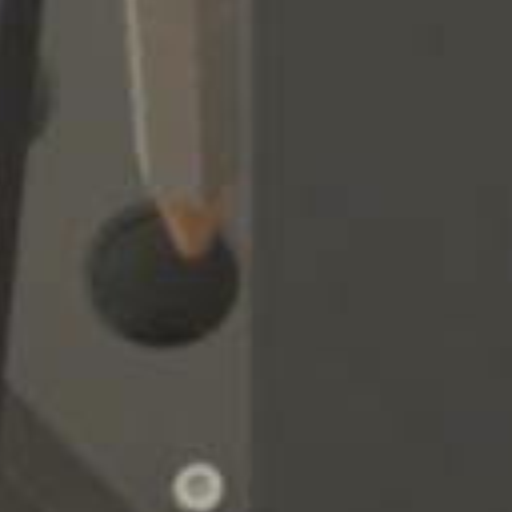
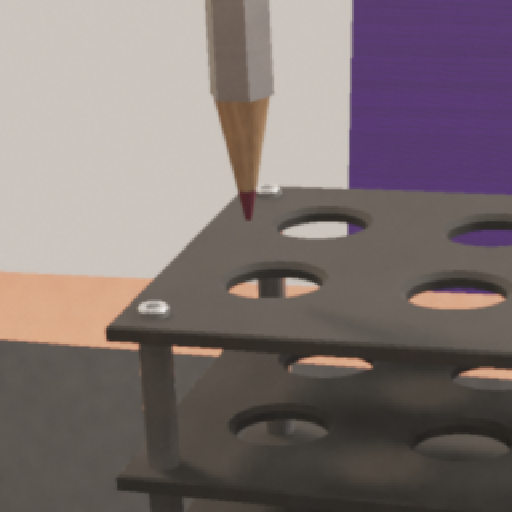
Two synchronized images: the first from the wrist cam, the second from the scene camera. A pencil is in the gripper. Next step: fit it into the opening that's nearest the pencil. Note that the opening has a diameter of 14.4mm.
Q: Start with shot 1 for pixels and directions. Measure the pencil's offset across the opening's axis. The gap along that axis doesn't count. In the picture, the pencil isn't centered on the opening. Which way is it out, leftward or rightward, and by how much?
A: Rightward, 2.8 mm
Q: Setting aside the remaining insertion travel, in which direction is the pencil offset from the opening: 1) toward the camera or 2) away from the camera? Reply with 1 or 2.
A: 1
